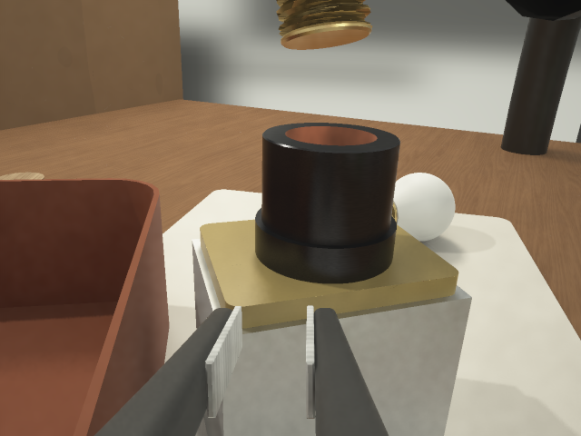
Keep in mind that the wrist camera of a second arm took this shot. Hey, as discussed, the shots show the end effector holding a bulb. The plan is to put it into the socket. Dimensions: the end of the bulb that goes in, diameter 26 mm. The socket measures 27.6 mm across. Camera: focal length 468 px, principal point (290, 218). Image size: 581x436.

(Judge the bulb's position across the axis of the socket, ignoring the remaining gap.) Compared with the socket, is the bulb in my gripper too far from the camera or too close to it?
It's too close to the camera.
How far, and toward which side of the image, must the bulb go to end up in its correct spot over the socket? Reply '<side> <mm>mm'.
right 3.0mm
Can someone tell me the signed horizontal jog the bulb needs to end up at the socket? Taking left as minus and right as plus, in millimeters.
+3.0 mm
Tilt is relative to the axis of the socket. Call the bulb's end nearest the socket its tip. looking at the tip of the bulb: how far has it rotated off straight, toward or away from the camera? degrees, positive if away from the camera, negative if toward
-11°
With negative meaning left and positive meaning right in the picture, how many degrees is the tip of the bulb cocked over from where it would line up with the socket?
10°
